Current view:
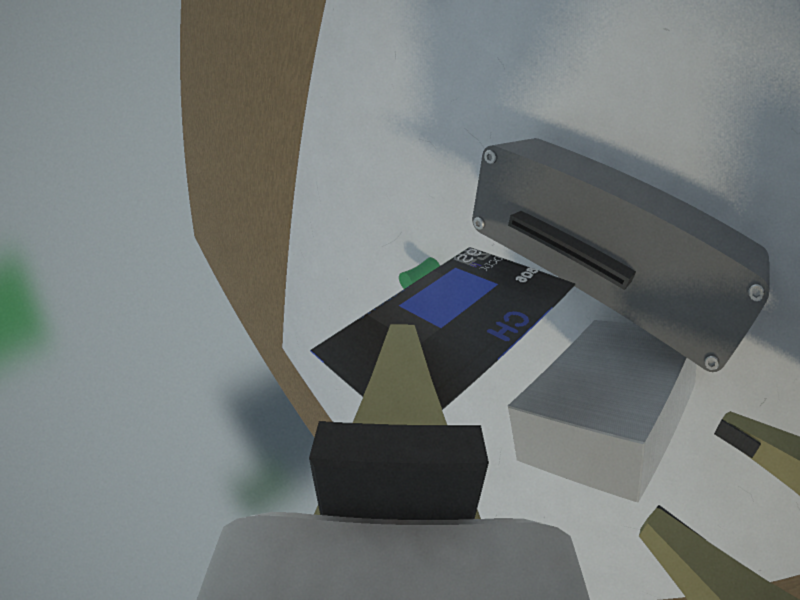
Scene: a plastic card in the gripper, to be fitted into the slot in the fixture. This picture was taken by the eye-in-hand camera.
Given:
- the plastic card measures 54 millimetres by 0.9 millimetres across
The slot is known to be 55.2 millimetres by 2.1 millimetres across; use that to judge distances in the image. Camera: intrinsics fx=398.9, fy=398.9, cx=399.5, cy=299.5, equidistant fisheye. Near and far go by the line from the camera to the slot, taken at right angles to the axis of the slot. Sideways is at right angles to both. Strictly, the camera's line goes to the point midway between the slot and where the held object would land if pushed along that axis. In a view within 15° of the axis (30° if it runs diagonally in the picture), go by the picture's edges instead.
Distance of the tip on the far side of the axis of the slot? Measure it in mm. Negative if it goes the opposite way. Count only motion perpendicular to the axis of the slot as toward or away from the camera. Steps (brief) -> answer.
Tip at (518, 263), slot at (565, 249)
Gap along the axis ≈ 11.0 mm
Pushed straight in, it lands at (532, 255)
Its miss has a component of 31.5 px away from the camera
Scale that way ≈ 1.91 px/mm
Offset = 31.5 / 1.91 = 16.5 mm
So: 16.5

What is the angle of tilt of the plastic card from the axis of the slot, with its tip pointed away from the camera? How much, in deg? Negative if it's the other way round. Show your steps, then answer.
If it were straight, the plastic card would be seen about 39° from end-on
It's seen about 46° from end-on
Its back end leans 46 - 39 = 7° away from the camera, so its tip points toward the camera
So: -7

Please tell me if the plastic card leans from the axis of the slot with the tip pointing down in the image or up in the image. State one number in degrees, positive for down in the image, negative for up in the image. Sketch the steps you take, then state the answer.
Tip at (518, 263)
50 mm back along its center line: (435, 327)
If it were straight, that would be at (435, 312)
The difference has a component of 12.8 px down in the image
At about 2.95 px/mm, that's 12.8 / 2.95 = 4.3 mm
Its back end leans asin(4.3 / 50) = 5° that way, so its tip points up in the image
So: -5

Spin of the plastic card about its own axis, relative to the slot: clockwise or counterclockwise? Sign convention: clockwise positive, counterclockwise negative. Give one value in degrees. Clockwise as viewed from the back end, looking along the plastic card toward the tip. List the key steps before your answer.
Across its tip, its midline runs from (472, 248) to (572, 283)
Matched to the slot, that would run from (471, 237) to (570, 294)
So it's rolled about 12° counterclockwise
So: -12

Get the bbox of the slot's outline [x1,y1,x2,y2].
[512, 220, 623, 284]

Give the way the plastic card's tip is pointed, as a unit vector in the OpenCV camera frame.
[0.74, -0.49, 0.46]

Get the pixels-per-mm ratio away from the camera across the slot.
2.0

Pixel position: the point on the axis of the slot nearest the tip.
(552, 258)
